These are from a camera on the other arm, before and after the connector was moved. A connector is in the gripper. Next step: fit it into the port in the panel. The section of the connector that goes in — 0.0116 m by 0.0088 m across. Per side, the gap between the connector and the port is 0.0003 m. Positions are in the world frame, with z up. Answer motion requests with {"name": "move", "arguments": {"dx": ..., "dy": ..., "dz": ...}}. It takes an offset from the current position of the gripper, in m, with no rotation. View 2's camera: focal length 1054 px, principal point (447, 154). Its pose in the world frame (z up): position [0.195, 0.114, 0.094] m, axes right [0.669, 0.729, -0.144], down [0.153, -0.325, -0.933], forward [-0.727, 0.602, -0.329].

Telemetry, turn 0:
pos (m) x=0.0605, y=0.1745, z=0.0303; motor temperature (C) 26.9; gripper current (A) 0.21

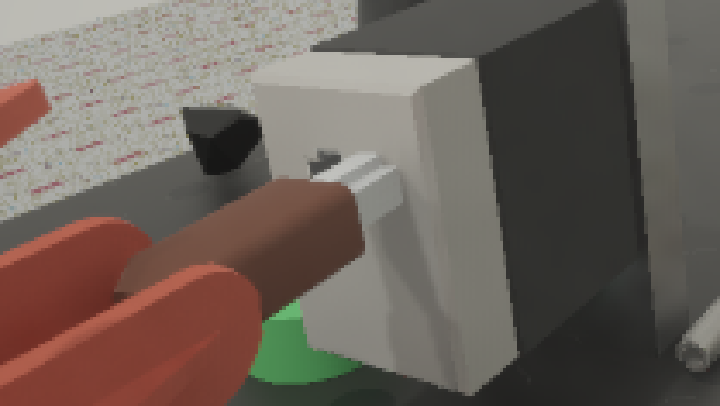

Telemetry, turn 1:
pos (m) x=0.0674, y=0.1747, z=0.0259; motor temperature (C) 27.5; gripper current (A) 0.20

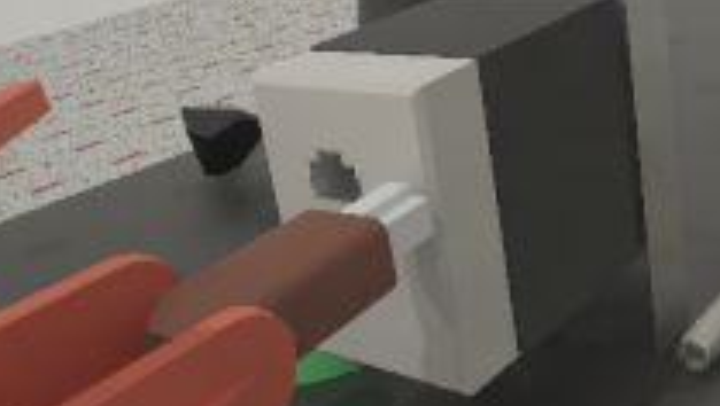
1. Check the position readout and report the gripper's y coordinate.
0.1747 m
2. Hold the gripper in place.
{"name": "move", "arguments": {"dx": 0.0000, "dy": 0.0000, "dz": 0.0000}}
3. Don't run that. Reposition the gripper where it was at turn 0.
{"name": "move", "arguments": {"dx": -0.0069, "dy": -0.0002, "dz": 0.0044}}
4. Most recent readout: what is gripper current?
0.20 A
